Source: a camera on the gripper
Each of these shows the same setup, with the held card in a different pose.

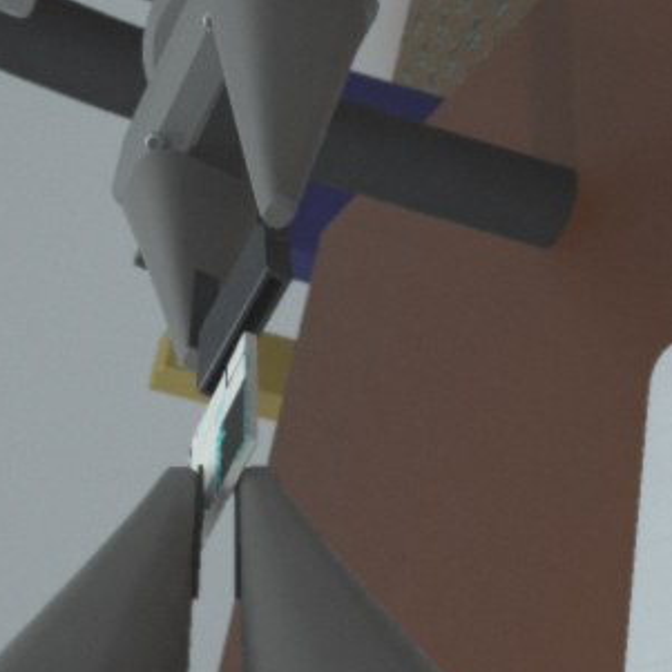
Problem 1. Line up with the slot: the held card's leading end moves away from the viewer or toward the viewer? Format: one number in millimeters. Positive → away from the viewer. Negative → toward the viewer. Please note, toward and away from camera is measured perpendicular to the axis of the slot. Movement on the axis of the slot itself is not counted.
-6.5

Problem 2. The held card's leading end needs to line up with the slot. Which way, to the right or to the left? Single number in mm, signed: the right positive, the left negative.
+3.6

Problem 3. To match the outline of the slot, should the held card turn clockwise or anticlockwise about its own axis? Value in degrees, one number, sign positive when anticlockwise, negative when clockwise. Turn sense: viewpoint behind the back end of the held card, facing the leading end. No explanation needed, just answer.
-4

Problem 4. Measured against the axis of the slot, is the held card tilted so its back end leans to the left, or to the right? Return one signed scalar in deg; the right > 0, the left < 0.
-1

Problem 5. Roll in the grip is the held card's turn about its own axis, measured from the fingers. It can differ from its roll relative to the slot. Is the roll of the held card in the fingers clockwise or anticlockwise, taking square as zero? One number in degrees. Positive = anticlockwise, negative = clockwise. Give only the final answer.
-23

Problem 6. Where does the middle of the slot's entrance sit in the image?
[243, 337]

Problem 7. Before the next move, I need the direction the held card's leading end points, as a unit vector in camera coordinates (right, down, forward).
[0.02, -0.53, 0.85]

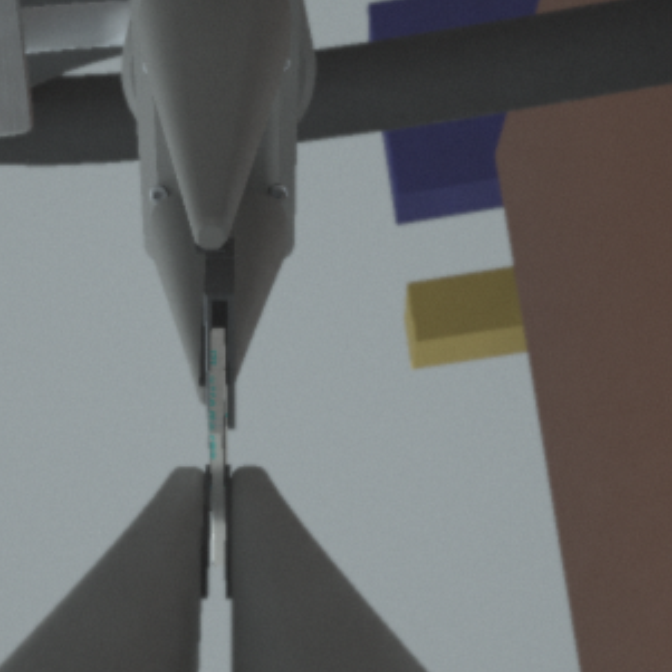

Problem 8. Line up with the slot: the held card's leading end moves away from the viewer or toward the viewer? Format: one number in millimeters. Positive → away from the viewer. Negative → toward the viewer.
-2.2

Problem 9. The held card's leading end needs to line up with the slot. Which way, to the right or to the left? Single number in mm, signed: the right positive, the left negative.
0.0

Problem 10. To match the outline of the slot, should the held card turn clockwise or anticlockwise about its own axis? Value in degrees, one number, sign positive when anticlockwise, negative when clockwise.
-1

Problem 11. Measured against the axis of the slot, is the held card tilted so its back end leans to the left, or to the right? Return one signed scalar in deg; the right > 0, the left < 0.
0

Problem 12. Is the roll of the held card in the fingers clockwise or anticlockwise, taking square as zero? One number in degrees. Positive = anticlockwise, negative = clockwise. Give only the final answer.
+1

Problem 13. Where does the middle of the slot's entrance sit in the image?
[220, 365]

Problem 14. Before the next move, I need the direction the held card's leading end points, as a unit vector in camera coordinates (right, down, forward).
[0.01, -0.53, 0.85]

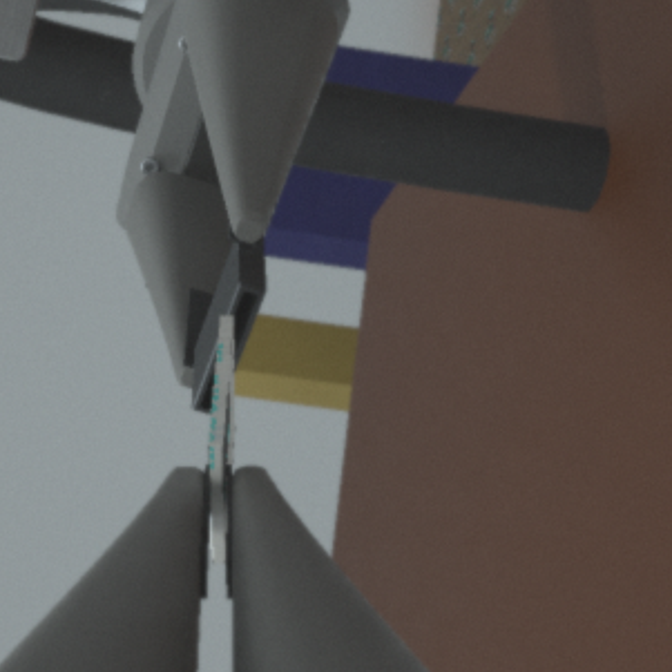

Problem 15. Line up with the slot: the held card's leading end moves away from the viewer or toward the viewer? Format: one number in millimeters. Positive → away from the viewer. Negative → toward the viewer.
+2.0

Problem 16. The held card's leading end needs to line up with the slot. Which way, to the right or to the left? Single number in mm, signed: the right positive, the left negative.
0.0

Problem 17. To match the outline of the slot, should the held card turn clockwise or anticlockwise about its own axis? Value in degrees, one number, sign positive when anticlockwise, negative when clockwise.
-19

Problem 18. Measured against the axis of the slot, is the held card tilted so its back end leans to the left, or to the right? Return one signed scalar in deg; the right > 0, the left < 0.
-3

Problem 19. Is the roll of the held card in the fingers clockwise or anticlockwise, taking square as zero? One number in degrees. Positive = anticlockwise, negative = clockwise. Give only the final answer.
0

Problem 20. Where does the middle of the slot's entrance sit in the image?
[228, 352]

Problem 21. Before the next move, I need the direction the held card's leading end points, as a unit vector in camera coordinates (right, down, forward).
[0.06, -0.63, 0.77]
